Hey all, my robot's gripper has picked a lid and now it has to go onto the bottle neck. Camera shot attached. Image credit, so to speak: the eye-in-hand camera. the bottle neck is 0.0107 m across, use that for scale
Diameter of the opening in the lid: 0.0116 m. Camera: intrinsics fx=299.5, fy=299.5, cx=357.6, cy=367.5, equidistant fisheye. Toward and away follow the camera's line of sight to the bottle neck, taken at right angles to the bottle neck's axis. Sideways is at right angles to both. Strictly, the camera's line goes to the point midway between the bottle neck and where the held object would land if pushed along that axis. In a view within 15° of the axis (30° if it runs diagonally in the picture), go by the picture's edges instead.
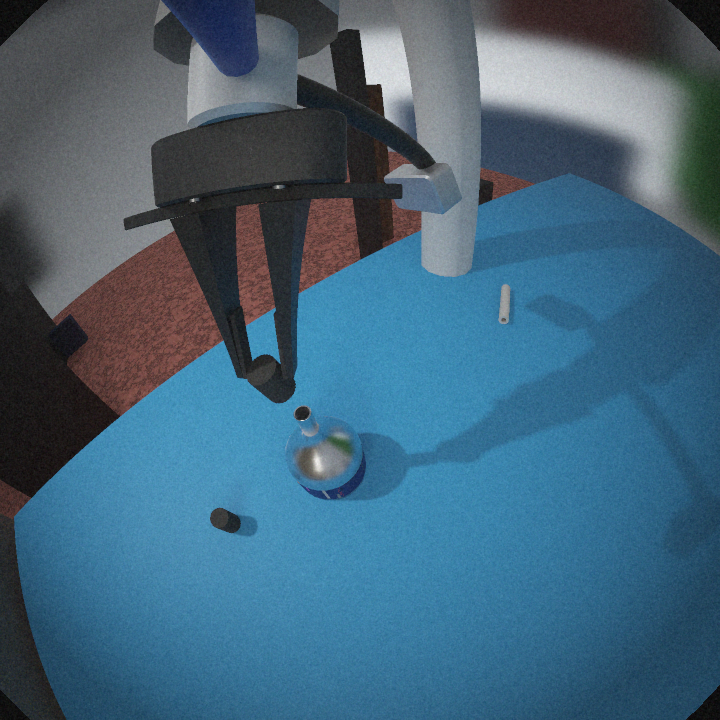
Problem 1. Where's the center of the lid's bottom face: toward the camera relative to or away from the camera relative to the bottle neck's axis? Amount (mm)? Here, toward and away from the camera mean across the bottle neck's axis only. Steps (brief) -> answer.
Leading end at [281, 388], bottle neck at [302, 412]
Gap along the axis ≈ 19.7 mm
Pushed straight on, it lands at [292, 408]
Its miss has a component of 8.8 px away from the camera
Scale that way ≈ 1.4 px/mm
Offset = 8.8 / 1.4 = 6.3 mm
Final answer: Away, 6.3 mm
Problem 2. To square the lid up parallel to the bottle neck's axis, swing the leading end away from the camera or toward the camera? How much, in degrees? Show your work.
Leading end at [281, 388]
20 mm back along its center line: [262, 371]
If it were straight, that would be at [269, 364]
The difference has a component of 1.6 px toward the camera
At about 1.44 px/mm, that's 1.6 / 1.44 = 1.1 mm
Its back end leans asin(1.1 / 20) = 3° that way, so its leading end points away from the camera
Final answer: Toward, 3 deg
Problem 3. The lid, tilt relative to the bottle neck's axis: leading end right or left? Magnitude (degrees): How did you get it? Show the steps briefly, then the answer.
Leading end at [281, 388]
20 mm back along its center line: [262, 371]
If it were straight, that would be at [269, 364]
The difference has a component of 8.7 px left
At about 2.04 px/mm, that's 8.7 / 2.04 = 4.3 mm
Its back end leans asin(4.3 / 20) = 12° that way, so its leading end points right
Final answer: Right, 12 deg
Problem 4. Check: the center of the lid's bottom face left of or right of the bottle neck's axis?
Left
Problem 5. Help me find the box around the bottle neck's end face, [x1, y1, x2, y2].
[293, 405, 311, 420]
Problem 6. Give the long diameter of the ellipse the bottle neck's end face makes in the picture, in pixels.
18 px
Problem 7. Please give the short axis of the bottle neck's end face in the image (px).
15 px
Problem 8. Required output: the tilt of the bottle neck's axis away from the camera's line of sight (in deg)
35 deg
